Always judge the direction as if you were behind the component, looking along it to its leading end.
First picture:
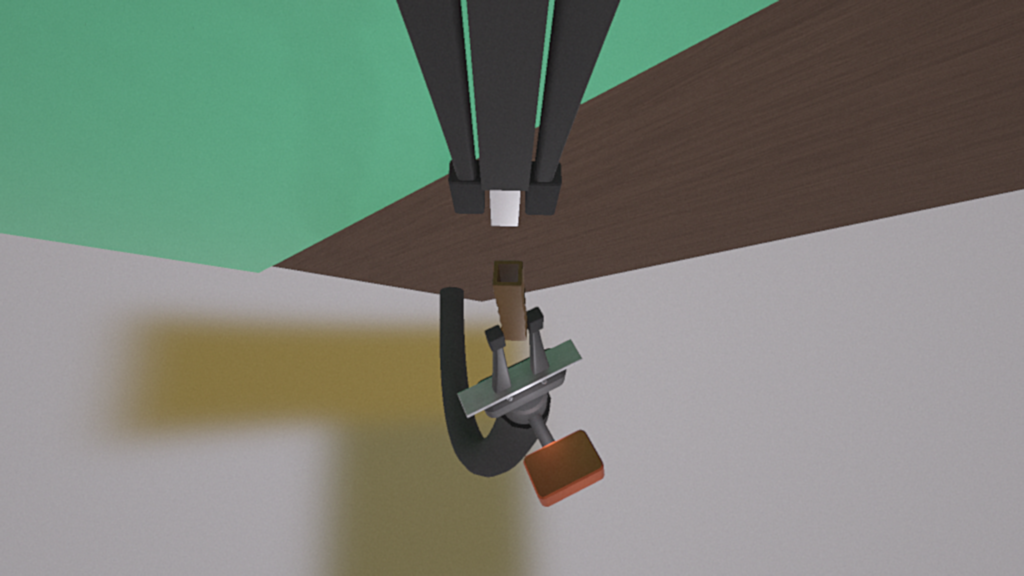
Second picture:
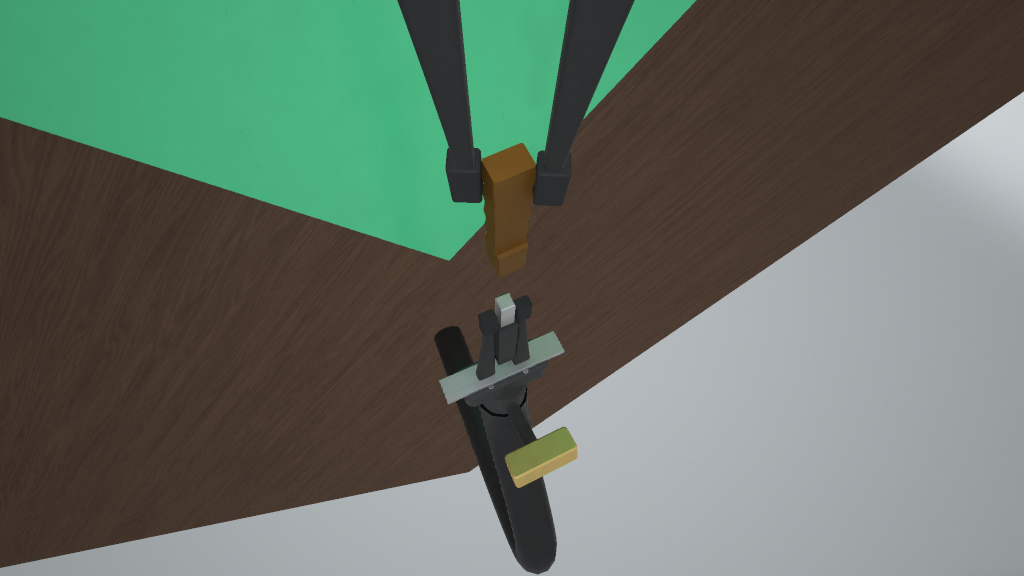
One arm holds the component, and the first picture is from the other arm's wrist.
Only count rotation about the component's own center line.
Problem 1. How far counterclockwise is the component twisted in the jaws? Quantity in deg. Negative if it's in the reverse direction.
28
